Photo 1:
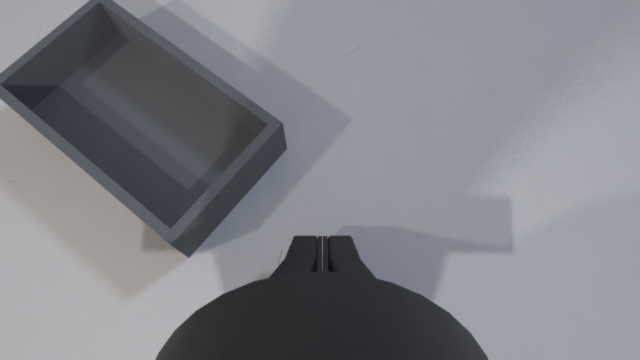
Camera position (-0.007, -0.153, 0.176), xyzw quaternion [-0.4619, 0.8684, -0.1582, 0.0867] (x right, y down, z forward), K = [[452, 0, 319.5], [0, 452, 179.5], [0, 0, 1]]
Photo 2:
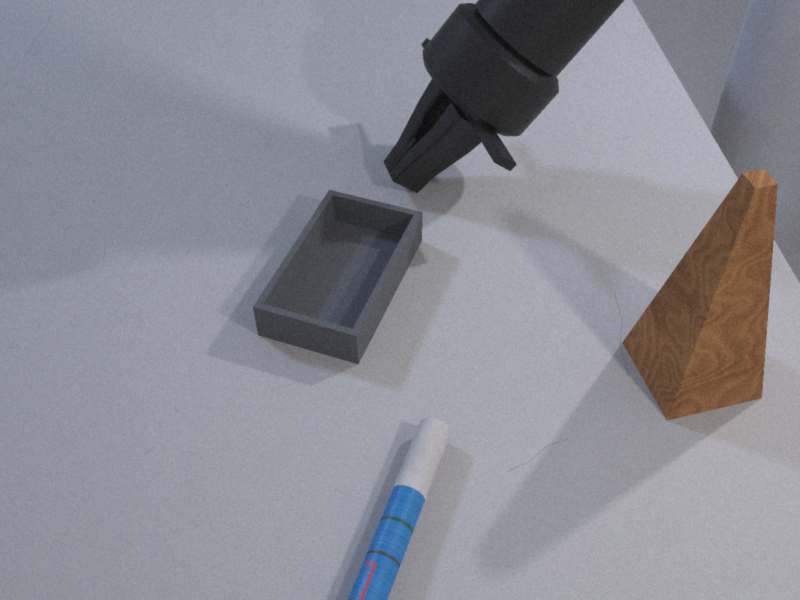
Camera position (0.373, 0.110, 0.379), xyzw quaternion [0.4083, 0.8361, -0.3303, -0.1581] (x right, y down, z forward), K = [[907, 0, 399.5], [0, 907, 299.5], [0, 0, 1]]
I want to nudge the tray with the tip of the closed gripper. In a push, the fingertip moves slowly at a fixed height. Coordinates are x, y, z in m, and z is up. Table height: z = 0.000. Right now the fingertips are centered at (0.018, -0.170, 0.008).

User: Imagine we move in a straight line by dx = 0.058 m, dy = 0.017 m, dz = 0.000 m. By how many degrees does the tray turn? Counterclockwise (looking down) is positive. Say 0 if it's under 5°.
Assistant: 0
